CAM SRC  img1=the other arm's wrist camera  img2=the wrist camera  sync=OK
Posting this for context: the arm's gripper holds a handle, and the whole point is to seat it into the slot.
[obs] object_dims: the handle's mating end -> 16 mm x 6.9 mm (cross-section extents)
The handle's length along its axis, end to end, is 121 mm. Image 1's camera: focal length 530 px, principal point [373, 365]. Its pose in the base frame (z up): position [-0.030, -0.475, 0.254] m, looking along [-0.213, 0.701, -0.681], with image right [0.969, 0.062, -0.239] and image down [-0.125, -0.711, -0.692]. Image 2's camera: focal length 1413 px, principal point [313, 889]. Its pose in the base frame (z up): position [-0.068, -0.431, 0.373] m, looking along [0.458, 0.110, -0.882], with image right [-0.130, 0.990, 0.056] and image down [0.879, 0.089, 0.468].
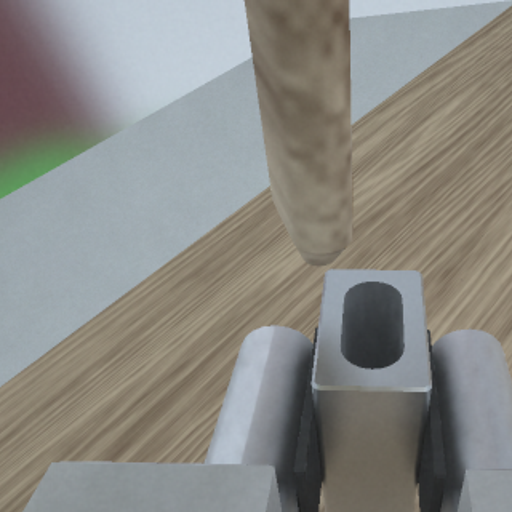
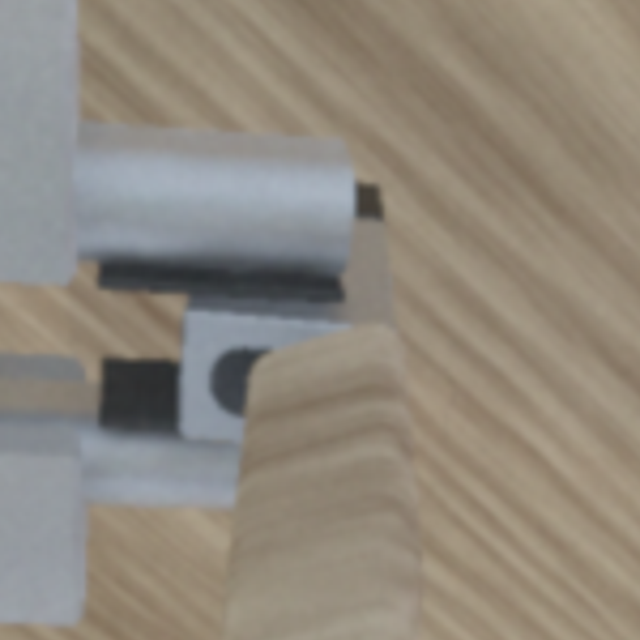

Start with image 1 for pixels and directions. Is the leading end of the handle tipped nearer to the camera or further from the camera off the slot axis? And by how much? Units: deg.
further, 1 degree
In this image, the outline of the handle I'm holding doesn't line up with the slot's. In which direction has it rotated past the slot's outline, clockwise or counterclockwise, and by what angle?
Counterclockwise, 22°.
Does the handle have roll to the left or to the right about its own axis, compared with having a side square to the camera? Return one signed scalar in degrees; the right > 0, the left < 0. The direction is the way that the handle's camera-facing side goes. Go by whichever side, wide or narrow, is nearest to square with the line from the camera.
14
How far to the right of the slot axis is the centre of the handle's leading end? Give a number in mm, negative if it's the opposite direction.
-7
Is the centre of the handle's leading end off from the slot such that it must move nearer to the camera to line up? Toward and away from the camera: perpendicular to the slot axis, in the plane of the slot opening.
yes
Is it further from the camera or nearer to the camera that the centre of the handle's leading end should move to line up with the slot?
nearer
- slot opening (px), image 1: [372, 321]
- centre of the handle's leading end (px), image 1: [313, 243]
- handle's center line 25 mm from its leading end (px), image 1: [293, 5]
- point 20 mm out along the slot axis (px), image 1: [375, 178]
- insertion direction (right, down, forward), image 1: [-0.01, 0.69, 0.73]
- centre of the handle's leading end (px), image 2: [327, 355]
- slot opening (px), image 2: [286, 386]
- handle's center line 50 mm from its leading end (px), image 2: [321, 616]
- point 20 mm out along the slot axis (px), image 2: [283, 469]
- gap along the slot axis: 9 mm
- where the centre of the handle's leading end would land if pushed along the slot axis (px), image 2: [327, 320]
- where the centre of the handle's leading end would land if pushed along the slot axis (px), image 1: [317, 302]
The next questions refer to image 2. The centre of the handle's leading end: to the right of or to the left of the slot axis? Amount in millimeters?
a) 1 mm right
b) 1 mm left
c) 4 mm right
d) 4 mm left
c
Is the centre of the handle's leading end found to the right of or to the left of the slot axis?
right
